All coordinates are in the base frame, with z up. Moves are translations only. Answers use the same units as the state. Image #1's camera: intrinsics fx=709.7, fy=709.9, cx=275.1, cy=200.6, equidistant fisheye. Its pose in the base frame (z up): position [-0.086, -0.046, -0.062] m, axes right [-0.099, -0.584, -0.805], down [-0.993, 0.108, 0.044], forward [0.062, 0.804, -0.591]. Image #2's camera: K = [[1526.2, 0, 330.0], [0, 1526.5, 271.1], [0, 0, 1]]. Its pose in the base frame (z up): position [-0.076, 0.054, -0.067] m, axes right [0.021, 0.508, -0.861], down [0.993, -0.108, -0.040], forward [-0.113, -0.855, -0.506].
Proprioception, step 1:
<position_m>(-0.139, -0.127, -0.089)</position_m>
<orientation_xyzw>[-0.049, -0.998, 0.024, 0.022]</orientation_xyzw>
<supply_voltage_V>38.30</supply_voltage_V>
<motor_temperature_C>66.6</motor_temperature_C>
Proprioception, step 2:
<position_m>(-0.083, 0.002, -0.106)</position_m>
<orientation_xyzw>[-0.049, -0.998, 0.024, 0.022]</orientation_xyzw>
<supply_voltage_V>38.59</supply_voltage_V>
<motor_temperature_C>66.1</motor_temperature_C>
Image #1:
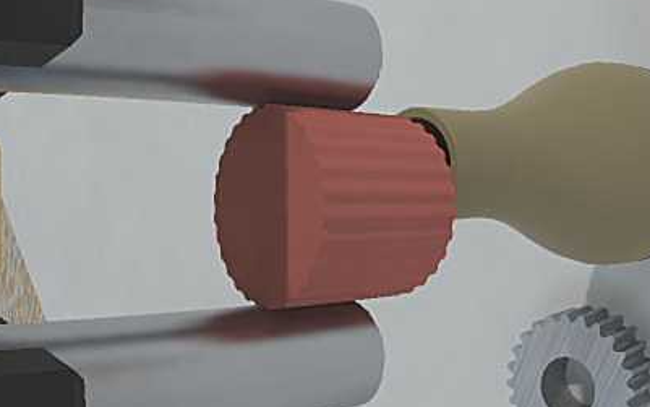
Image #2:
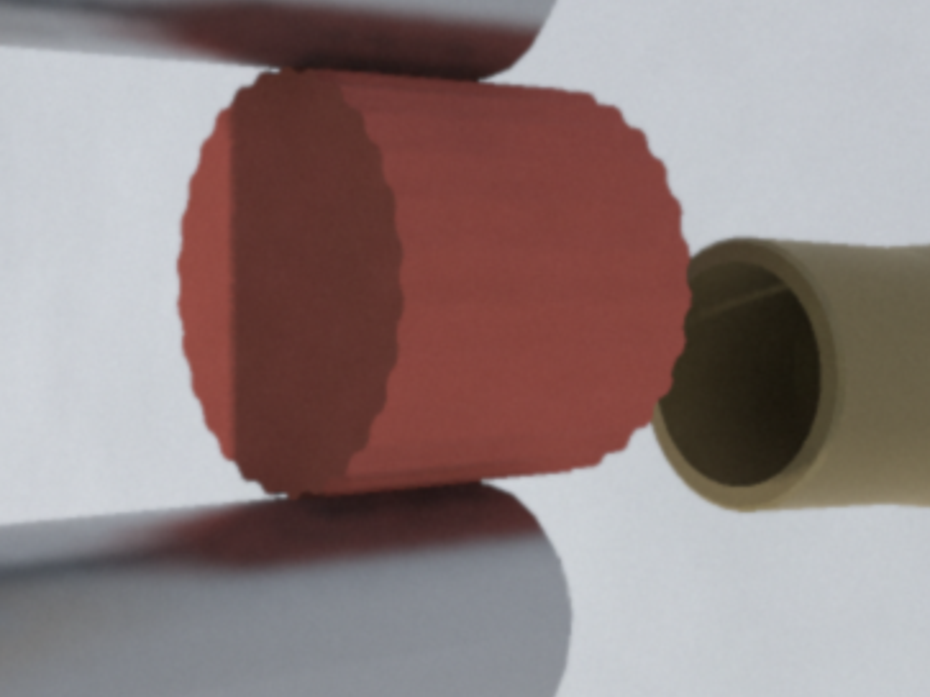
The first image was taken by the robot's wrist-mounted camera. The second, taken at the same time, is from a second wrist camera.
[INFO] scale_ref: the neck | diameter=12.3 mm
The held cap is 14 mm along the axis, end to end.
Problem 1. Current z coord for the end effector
-0.106 m
